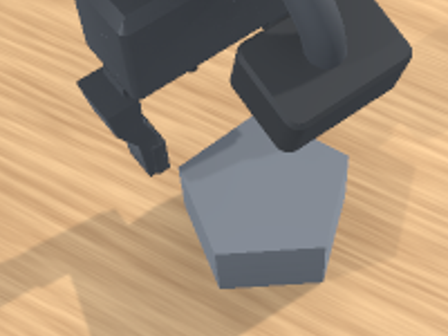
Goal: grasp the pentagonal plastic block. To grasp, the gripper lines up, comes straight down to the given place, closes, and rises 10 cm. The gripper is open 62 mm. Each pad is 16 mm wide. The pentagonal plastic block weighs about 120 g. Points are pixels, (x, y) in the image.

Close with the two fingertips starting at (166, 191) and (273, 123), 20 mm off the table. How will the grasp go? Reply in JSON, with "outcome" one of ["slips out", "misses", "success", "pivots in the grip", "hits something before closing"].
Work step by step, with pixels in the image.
Way in: clear.
The fingers overlap it by 15 mm from their tips.
Width at the pads: 52 mm
Once gripped, the pads press on it about 20° from head-on.
Weight: about 120 g
Center of mass: (266, 205), 31 mm horizontally from the middle of where it's gripped
The pads can hold that.
Answer: {"outcome": "success"}
